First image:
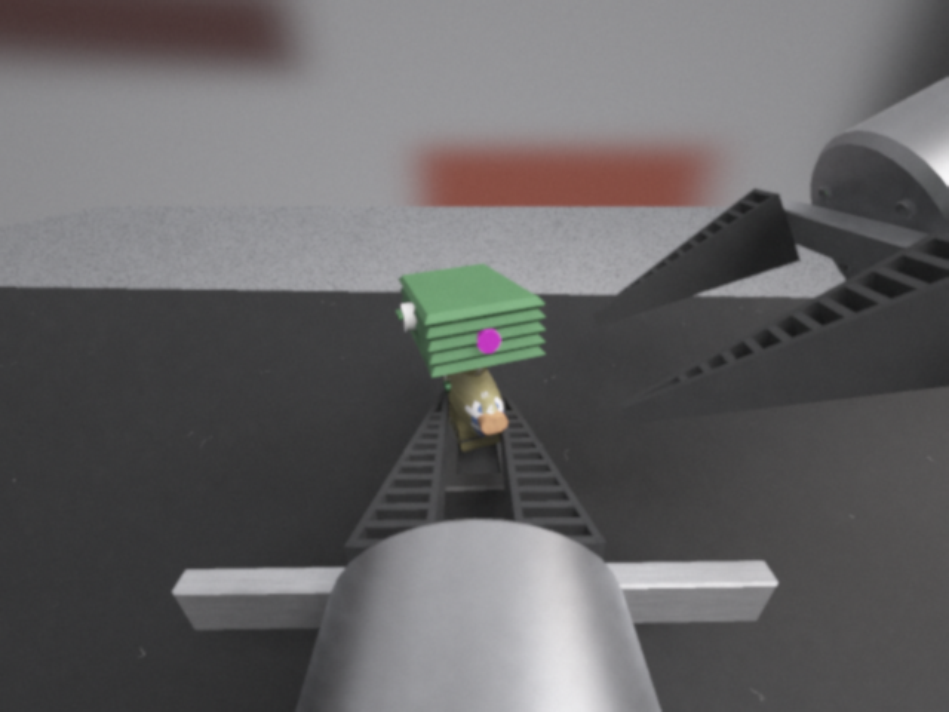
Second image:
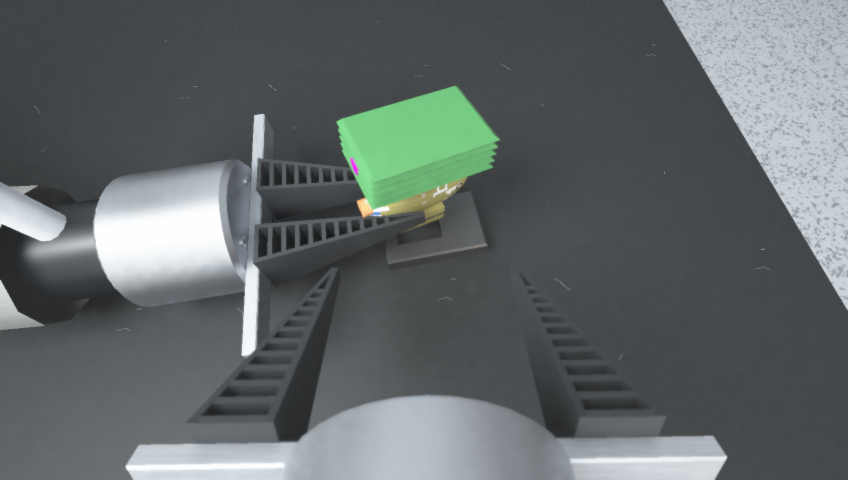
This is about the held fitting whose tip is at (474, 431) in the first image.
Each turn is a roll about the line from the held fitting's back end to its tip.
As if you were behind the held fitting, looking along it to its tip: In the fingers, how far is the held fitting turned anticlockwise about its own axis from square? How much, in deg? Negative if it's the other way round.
16
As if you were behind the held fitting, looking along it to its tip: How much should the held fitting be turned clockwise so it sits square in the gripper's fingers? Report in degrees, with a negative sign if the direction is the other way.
16
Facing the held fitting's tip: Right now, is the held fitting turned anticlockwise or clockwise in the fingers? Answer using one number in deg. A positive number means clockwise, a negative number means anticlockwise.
16
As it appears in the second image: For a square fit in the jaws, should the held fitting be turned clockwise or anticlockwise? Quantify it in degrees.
16° clockwise
